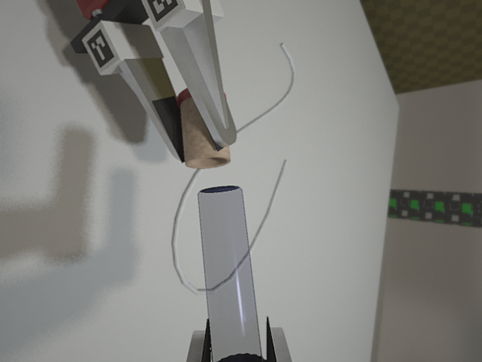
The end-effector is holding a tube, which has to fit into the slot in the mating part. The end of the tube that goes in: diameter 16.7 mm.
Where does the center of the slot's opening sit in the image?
(208, 163)
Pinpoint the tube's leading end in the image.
(219, 189)
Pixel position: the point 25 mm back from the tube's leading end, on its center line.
(227, 259)
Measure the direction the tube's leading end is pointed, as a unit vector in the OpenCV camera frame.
[-0.12, -0.98, 0.17]
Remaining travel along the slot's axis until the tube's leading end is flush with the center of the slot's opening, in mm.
19.6 mm
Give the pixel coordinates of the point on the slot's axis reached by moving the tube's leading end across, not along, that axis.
(211, 200)
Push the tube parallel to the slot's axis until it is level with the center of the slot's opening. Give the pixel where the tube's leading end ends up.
(214, 139)
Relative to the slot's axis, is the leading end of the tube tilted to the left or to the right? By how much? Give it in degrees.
0.0°
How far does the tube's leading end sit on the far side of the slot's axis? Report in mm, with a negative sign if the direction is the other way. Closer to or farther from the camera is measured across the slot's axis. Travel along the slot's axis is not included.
-34.9
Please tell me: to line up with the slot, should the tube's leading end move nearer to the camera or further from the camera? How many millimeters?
further, 34.9 mm
